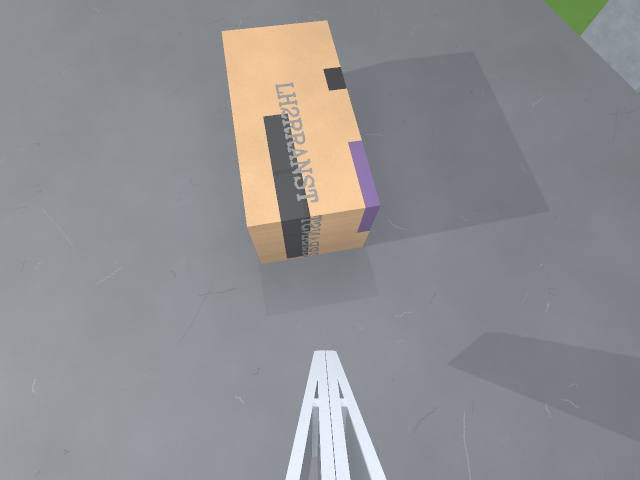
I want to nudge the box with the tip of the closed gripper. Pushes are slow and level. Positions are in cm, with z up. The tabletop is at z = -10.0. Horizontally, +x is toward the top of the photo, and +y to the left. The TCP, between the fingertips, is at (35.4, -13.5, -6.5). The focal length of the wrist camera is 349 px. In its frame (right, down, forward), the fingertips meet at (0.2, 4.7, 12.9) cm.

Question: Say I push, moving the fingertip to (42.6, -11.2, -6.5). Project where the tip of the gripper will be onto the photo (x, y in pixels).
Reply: (271, 194)

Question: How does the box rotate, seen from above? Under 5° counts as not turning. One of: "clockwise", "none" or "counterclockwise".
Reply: clockwise
